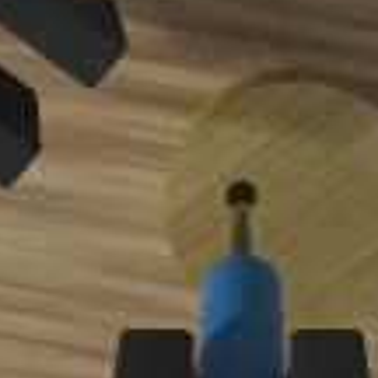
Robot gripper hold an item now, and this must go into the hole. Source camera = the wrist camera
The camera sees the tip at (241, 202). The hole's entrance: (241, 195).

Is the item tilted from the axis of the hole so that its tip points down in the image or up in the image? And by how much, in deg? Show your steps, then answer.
Tip at (241, 202)
30 mm back along its center line: (241, 318)
If it were straight, that would be at (240, 262)
The difference has a component of 59.2 px down in the image
At about 7.5 px/mm, that's 59.2 / 7.5 = 7.9 mm
Its tail end leans asin(7.9 / 30) = 15° that way, so its tip points up in the image
Answer: up, 15°

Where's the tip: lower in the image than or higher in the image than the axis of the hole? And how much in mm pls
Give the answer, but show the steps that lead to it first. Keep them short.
Tip at (241, 202), hole at (241, 195)
Gap along the axis ≈ 20.0 mm
Pushed straight in, it lands at (242, 173)
Its miss has a component of 22.4 px up in the image
Scale that way ≈ 5.71 px/mm
Offset = 22.4 / 5.71 = 3.9 mm
Answer: higher, 3.9 mm

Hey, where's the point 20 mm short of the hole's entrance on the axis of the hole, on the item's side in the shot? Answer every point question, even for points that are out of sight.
(240, 227)
